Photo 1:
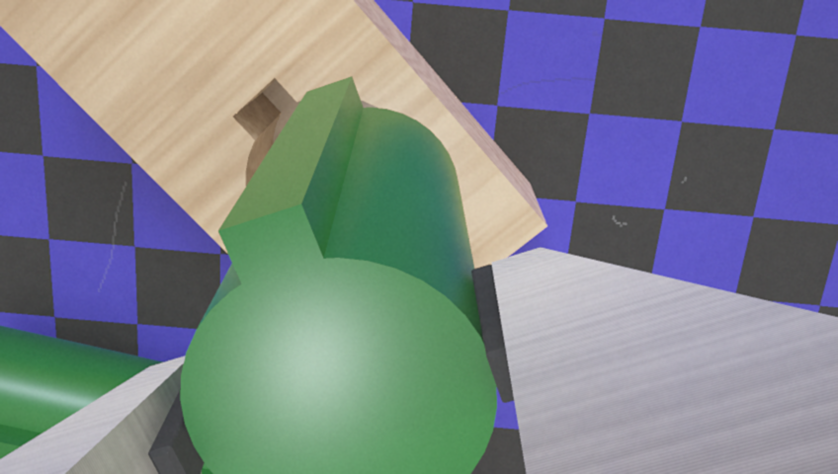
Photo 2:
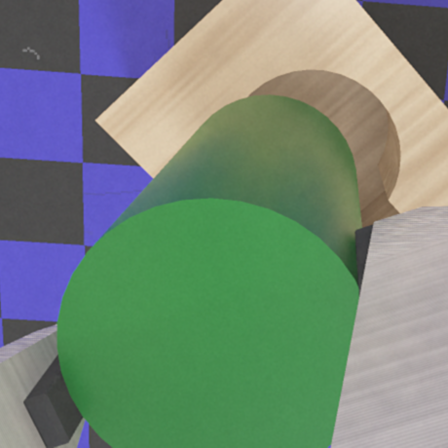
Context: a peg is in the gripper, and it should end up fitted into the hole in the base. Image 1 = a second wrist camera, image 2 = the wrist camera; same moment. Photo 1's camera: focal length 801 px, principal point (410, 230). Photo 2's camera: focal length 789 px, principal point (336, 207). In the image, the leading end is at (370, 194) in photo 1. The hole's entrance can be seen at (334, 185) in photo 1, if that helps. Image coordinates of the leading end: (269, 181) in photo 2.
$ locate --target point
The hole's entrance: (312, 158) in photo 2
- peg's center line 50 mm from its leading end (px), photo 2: (234, 291)
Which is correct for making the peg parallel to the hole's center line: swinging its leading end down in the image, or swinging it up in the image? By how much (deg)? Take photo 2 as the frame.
up, 2°
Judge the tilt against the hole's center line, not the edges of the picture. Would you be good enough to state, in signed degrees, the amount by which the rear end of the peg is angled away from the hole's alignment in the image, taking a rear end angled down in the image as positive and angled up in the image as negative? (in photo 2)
-2°
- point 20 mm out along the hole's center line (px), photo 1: (320, 218)
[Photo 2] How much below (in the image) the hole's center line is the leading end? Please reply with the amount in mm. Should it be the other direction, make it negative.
1.4
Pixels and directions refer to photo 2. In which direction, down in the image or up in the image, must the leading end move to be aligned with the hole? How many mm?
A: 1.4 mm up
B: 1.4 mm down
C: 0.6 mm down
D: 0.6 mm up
A
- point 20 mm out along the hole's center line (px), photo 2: (312, 189)
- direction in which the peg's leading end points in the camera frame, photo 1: [0.00, -0.35, 0.94]
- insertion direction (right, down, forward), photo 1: [0.03, -0.33, 0.94]
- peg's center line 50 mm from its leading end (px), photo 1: (349, 331)
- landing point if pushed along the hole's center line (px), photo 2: (272, 166)
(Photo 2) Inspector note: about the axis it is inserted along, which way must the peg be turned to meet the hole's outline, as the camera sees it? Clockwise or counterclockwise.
counterclockwise
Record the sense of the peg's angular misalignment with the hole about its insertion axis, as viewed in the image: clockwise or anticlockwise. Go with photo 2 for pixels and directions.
clockwise
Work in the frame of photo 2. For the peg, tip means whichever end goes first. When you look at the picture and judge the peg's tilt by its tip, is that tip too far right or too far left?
The tip is too far right.
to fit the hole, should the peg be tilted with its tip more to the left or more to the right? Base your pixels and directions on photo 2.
left
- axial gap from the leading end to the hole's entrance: 10.7 mm
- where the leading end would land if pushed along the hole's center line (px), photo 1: (374, 178)
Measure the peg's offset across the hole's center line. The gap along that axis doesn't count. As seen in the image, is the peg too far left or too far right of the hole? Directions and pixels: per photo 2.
Too far left
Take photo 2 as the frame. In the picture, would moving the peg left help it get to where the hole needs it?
No
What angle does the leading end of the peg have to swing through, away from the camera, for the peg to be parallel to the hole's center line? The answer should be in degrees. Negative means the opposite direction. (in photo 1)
1
